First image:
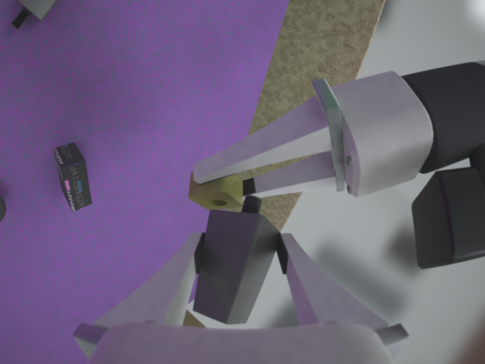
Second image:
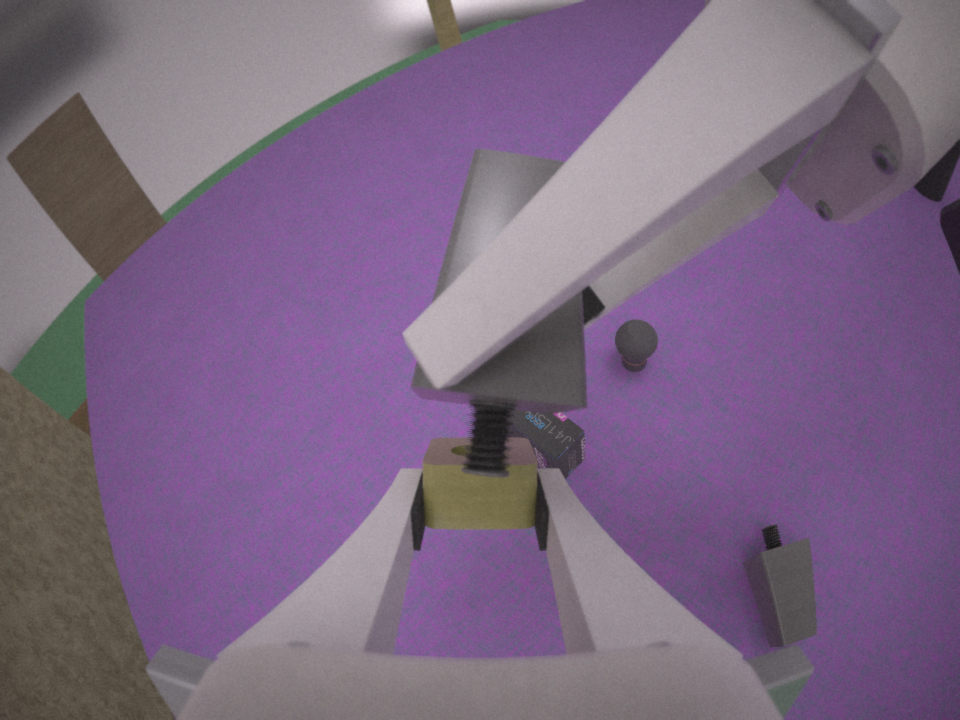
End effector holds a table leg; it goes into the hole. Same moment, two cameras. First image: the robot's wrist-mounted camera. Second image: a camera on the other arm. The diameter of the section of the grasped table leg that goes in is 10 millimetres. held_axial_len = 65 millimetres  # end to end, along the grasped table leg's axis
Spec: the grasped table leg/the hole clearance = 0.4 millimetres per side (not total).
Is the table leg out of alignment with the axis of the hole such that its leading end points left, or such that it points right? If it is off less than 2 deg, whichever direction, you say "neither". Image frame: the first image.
right
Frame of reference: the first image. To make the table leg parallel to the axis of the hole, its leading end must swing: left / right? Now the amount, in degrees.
15.1 deg left
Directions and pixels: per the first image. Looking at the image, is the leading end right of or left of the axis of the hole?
right
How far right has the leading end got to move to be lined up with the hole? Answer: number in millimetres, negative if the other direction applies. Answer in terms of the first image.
-20
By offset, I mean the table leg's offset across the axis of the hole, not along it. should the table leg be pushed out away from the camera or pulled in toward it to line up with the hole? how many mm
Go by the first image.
pushed out away from the camera, 13 mm
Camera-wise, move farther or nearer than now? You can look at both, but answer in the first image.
Farther
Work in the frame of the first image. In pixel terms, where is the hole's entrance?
(218, 203)
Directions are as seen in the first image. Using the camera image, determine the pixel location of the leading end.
(253, 198)
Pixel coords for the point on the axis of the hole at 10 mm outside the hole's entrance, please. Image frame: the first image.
(217, 219)
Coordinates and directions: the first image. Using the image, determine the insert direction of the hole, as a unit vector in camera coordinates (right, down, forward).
[0.00, -0.90, 0.43]
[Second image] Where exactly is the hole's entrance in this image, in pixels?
(472, 450)
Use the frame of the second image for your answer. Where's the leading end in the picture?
(485, 474)
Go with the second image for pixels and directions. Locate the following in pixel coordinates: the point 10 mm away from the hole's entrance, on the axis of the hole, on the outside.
(472, 411)
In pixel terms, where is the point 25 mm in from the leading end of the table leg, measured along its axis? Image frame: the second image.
(499, 349)
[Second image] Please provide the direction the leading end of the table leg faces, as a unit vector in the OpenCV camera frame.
[-0.11, 0.98, -0.16]
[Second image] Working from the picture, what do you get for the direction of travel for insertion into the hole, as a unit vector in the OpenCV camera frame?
[0.00, 1.00, 0.08]
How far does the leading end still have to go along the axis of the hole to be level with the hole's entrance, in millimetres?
2 mm
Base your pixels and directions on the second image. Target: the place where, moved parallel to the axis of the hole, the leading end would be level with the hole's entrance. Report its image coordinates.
(485, 483)
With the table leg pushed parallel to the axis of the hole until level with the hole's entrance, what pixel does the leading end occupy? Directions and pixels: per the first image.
(253, 195)
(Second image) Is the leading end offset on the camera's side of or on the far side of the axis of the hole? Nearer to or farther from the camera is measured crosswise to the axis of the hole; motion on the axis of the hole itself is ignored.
camera's side
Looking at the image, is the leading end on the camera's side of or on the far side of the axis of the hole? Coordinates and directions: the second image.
camera's side
